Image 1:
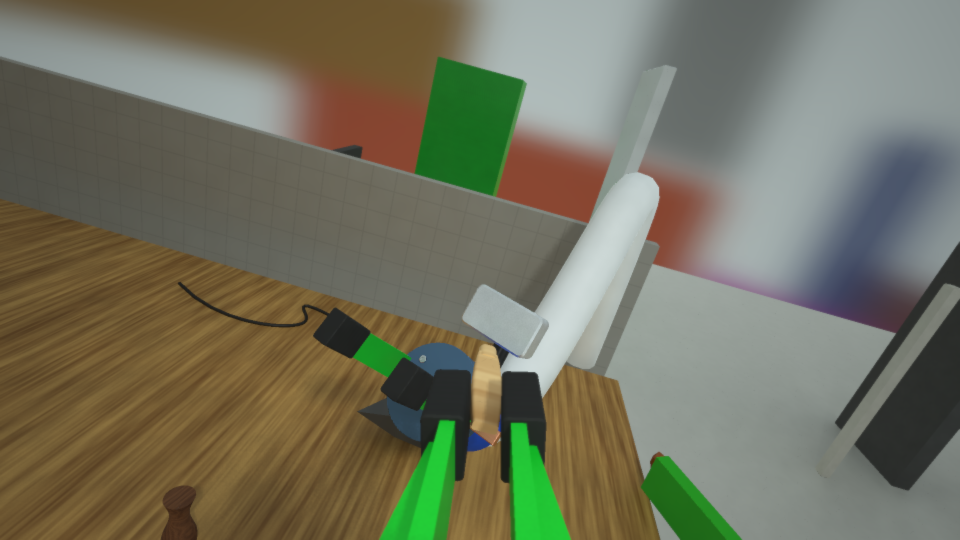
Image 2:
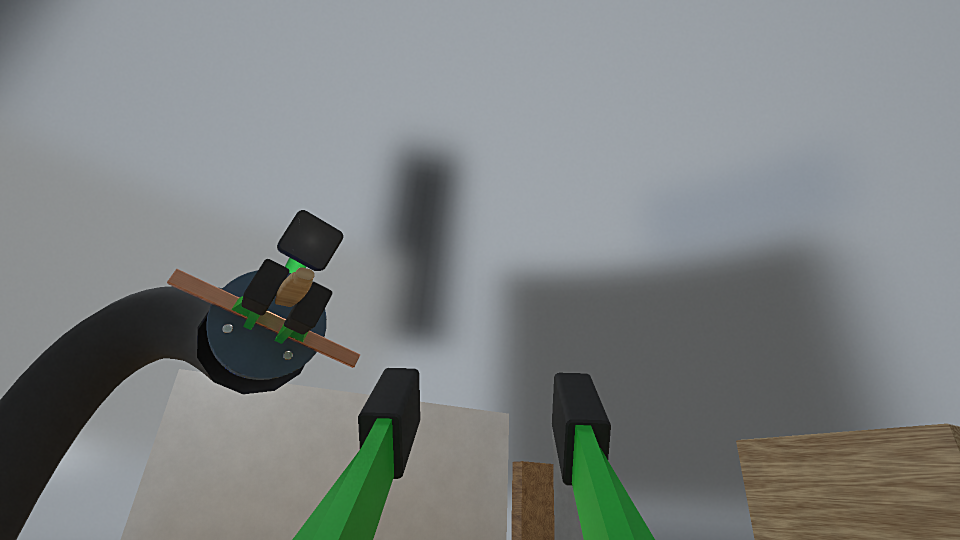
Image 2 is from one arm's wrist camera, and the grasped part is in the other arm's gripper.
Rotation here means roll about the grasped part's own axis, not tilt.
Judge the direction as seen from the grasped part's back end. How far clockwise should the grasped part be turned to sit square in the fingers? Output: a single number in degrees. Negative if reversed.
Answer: -15
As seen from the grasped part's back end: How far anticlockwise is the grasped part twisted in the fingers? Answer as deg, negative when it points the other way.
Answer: -15
